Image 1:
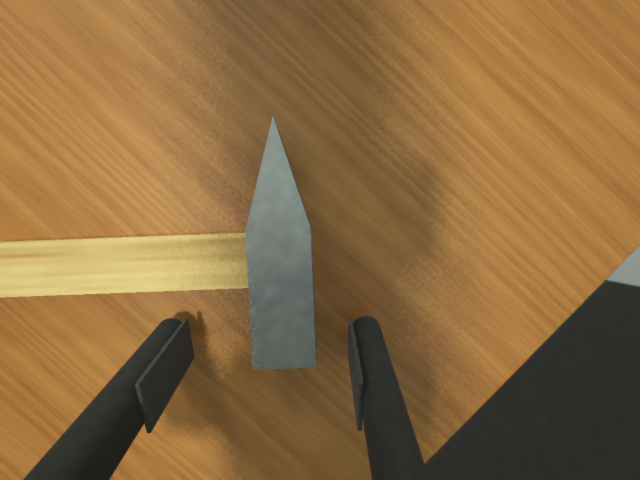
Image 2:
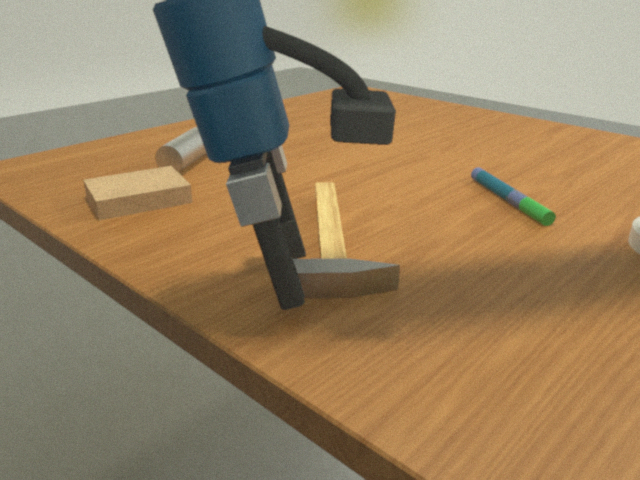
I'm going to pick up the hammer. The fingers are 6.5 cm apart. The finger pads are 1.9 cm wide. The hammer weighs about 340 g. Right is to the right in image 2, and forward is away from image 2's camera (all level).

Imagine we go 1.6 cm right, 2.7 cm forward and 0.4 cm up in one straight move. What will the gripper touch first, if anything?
The hammer
